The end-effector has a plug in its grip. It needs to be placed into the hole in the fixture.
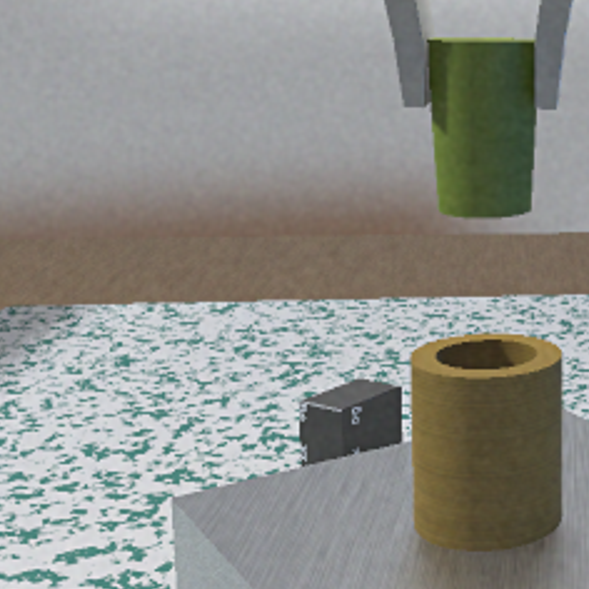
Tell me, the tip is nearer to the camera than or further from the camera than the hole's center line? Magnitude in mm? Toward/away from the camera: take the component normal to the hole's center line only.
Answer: Hard to tell from this view: somewhere between 2.0 mm nearer and 8.0 mm further. I'd look again from closer, or from another side.
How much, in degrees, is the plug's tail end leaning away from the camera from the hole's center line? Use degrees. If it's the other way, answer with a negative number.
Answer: 0.0
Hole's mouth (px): [486, 354]
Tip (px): [485, 210]
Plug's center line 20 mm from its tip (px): [484, 133]
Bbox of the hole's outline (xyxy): [435, 339, 537, 369]
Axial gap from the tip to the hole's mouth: 38.7 mm
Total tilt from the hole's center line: 0.0°
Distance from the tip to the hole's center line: 0.0 mm
